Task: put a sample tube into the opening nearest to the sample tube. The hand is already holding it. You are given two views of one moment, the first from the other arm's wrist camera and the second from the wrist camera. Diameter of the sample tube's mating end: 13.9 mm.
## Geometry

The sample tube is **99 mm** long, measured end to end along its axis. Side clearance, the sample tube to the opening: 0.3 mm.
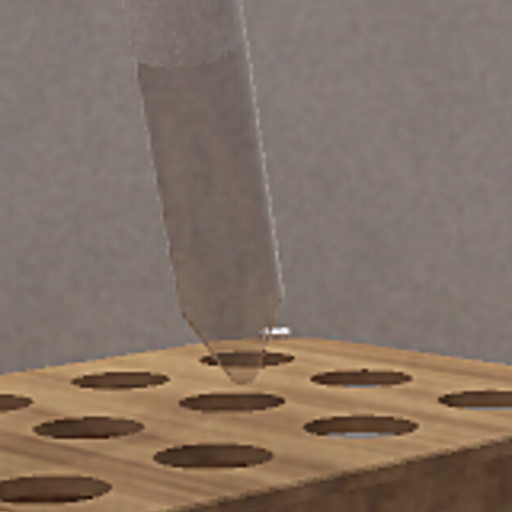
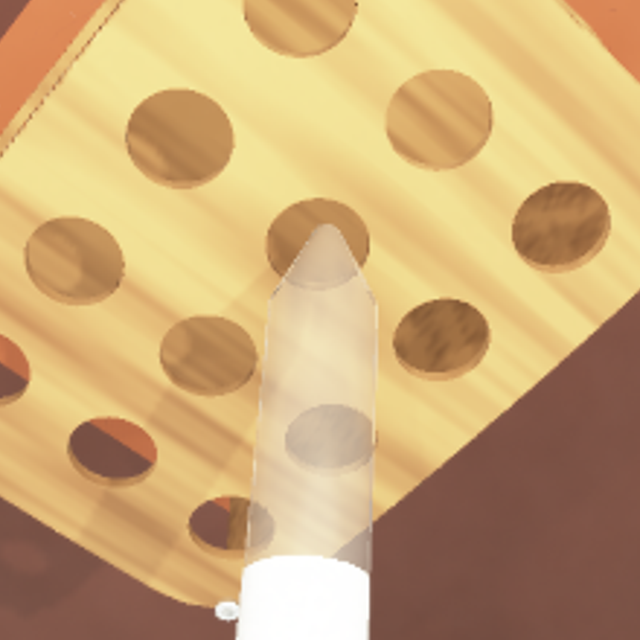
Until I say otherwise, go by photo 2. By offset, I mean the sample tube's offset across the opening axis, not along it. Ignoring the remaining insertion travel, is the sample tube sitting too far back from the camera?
No.
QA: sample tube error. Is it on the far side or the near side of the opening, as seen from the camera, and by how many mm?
Near side, 3 mm
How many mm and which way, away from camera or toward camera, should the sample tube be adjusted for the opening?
3 mm away from the camera.
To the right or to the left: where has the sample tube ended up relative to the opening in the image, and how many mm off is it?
To the right, 1 mm
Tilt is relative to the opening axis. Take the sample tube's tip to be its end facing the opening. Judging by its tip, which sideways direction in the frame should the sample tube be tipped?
Left
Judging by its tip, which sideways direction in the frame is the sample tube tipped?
Right
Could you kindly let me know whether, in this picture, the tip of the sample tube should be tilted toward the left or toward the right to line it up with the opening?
The tip should be tilted toward the left.
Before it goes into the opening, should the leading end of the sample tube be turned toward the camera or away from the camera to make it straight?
away
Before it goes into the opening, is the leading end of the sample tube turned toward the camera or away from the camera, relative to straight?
toward
